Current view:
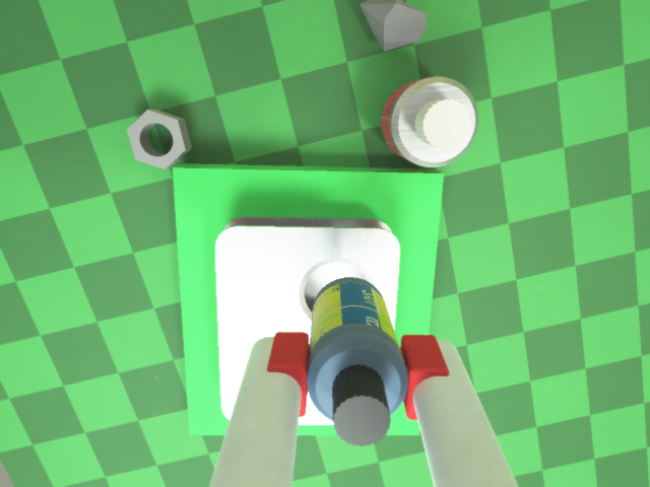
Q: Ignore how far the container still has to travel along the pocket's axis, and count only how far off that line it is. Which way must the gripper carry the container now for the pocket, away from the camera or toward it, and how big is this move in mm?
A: Away from the camera, 5.0 mm.
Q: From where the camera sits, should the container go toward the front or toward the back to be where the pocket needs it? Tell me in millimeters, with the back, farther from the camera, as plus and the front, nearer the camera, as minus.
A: +5.0 mm
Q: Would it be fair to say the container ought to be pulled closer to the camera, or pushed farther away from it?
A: pushed
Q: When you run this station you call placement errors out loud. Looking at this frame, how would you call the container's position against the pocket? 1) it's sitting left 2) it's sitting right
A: 2
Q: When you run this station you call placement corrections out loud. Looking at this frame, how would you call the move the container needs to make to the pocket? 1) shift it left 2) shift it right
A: 1
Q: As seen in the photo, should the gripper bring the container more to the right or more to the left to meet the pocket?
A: It should bring it more to the left.
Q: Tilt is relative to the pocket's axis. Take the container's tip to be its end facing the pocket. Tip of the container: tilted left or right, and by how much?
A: Right by 2°
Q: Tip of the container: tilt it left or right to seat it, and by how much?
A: Left by 2°
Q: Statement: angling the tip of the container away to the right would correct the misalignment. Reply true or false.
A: false
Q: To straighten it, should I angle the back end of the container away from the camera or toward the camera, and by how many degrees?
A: Away from the camera, 2 degrees
